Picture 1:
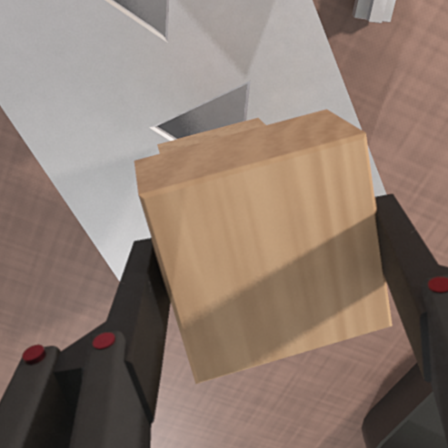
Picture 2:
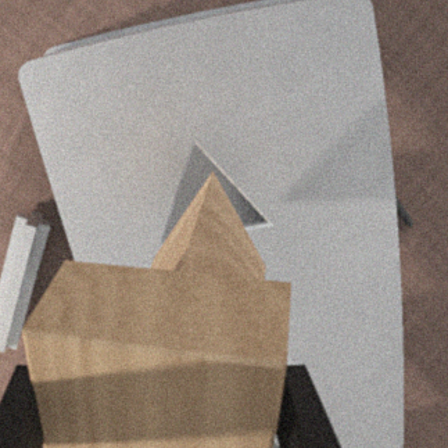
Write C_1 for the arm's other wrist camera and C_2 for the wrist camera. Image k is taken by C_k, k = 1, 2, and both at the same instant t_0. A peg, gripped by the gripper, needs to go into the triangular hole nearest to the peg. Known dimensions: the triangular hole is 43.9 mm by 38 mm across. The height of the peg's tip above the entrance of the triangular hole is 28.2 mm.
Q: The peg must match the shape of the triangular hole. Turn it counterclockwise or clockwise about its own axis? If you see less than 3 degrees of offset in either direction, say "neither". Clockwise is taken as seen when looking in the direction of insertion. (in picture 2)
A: Counterclockwise

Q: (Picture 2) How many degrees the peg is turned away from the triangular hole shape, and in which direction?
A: 13° clockwise

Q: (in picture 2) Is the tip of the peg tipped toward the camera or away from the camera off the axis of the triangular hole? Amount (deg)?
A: 4 degrees toward

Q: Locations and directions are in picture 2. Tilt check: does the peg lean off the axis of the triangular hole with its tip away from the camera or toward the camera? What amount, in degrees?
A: 4 degrees toward
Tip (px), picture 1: [214, 159]
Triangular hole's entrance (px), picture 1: [213, 132]
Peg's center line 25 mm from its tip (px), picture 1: [225, 178]
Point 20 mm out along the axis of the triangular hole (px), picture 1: [213, 149]
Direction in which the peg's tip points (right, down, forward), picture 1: [-0.17, -0.36, 0.92]
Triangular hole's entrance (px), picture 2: [208, 205]
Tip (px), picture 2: [211, 232]
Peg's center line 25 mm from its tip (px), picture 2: [200, 269]
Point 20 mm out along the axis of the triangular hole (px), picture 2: [210, 225]
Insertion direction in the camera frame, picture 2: [0.03, -0.48, 0.88]
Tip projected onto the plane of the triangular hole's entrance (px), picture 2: [208, 203]
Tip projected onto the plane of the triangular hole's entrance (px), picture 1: [214, 133]
